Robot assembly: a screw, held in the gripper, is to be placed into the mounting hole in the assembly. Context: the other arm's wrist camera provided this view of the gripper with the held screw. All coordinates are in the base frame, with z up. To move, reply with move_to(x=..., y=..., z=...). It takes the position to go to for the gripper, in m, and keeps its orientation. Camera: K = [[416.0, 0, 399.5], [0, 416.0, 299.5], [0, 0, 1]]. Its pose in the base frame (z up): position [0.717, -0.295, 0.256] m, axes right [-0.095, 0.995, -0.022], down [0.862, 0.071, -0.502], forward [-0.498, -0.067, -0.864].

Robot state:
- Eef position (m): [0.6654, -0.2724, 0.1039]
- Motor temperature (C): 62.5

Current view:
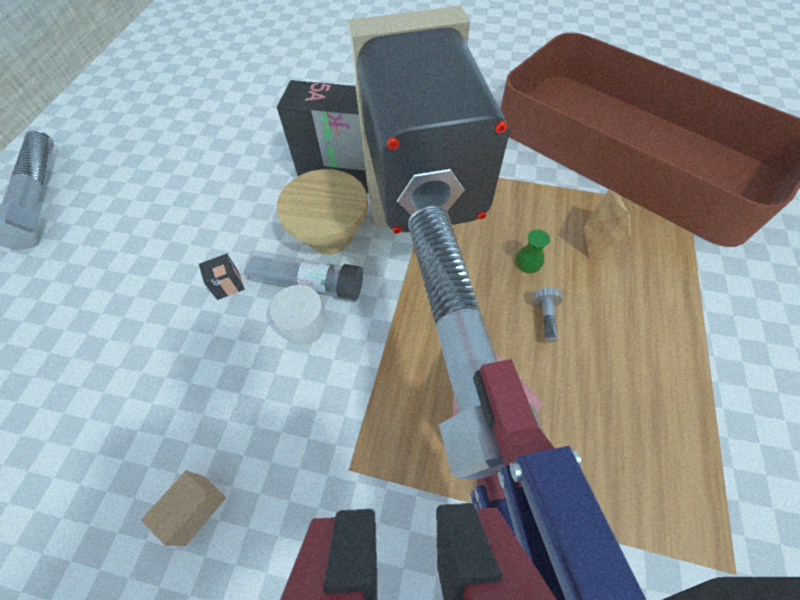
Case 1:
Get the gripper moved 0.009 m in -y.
move_to(x=0.6654, y=-0.2814, z=0.1039)
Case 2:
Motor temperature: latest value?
62.5 C
